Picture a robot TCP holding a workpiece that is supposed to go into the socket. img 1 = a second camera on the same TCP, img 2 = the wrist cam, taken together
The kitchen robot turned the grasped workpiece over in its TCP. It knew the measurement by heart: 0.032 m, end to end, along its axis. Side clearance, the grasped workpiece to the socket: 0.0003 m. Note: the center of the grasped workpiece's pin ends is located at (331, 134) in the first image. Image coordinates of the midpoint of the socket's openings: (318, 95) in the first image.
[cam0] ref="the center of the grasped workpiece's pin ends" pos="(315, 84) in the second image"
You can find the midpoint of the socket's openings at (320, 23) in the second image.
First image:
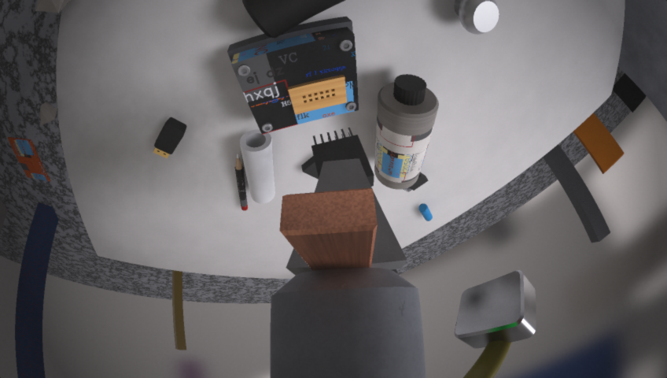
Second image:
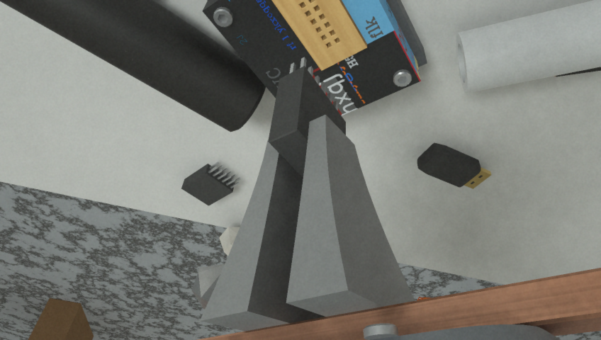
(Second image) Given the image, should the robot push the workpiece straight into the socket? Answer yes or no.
Yes. It's lined up and straight, so slide it straight in.
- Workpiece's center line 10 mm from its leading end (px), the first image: (336, 149)
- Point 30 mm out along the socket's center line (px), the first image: (329, 127)
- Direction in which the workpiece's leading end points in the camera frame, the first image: [-0.22, -0.81, 0.54]
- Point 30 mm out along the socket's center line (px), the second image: (316, 73)
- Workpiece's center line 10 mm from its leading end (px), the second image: (313, 106)
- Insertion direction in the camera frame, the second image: [0.08, -0.74, 0.67]
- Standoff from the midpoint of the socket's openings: 35.2 mm
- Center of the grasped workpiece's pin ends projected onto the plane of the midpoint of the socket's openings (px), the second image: (320, 23)
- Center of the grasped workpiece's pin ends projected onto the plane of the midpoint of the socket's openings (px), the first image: (318, 96)

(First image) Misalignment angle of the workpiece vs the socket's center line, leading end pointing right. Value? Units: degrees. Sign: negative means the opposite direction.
0

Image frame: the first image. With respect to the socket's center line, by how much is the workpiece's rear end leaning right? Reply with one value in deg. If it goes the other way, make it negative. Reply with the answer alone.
0
